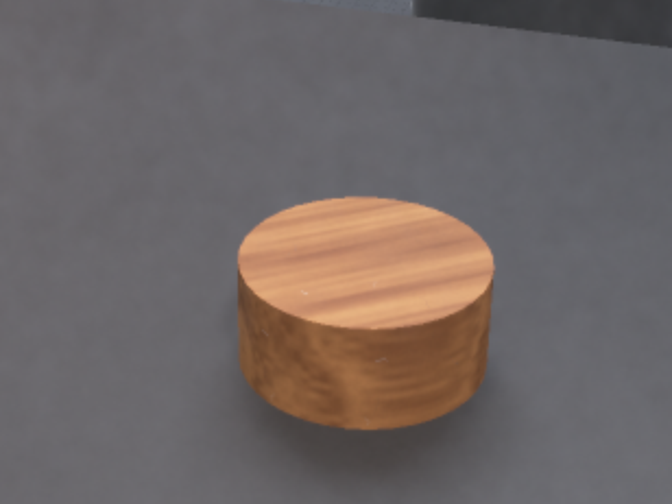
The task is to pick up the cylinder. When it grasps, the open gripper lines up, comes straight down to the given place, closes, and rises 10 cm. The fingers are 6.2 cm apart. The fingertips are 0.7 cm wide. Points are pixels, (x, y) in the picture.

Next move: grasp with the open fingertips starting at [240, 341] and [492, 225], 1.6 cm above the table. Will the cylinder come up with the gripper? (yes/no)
yes
